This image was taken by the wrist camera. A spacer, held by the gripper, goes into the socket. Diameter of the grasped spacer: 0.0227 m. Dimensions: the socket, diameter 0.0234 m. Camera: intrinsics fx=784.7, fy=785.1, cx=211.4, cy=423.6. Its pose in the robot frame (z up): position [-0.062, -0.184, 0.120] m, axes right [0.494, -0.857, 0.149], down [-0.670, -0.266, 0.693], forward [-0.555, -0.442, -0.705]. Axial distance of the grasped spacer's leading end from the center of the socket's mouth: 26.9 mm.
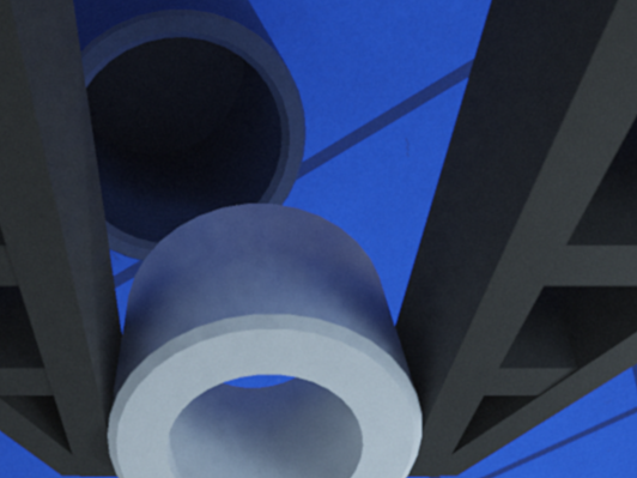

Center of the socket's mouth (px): (178, 153)
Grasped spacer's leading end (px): (255, 324)
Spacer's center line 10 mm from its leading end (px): (260, 395)
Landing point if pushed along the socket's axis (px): (210, 179)
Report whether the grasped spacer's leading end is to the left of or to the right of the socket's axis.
Right
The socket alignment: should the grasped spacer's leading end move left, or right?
Left
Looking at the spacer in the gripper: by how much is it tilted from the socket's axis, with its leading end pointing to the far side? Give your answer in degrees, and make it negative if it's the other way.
6
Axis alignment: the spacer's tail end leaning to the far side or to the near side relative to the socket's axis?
Near side
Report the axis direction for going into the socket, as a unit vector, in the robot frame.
[0.00, 0.00, -1.00]
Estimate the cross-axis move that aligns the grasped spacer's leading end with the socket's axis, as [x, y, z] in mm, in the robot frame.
[1.2, 4.7, 0.0]
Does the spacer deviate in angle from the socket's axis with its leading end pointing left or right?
Right
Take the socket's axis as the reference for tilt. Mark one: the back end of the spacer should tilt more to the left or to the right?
right
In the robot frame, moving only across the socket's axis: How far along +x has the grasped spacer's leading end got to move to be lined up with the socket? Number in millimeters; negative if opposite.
1.2
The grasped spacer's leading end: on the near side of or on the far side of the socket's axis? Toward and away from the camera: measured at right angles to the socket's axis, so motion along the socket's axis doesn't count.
Far side
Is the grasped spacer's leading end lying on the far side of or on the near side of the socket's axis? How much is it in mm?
4.1 mm to the far side
